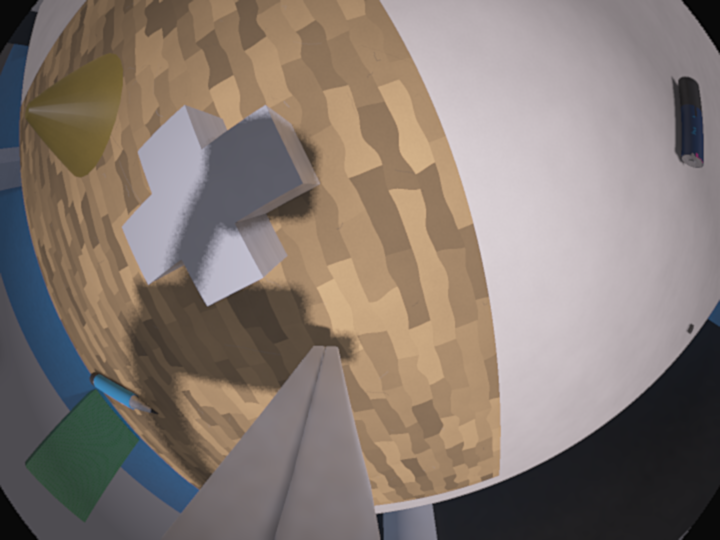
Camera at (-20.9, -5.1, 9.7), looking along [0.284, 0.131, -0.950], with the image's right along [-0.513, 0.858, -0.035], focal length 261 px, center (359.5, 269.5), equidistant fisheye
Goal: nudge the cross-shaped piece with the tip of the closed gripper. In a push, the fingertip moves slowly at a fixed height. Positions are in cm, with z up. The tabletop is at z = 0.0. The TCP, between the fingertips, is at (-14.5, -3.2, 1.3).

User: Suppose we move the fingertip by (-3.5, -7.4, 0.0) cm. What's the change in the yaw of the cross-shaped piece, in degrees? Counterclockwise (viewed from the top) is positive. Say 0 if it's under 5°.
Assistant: 0

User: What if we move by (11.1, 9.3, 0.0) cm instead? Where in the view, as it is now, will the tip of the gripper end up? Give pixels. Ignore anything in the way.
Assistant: (372, 498)

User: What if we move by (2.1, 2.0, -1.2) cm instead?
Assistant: (346, 389)
